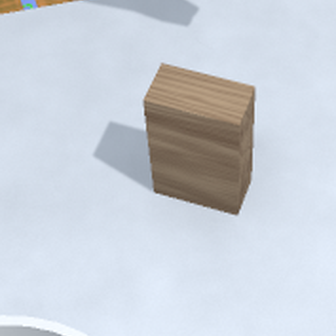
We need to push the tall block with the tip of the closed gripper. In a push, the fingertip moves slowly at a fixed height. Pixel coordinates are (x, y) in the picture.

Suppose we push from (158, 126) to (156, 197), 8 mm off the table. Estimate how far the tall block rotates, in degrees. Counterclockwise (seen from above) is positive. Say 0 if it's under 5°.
68

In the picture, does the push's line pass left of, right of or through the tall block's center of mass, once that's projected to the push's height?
Left of it

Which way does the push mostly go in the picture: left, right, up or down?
down
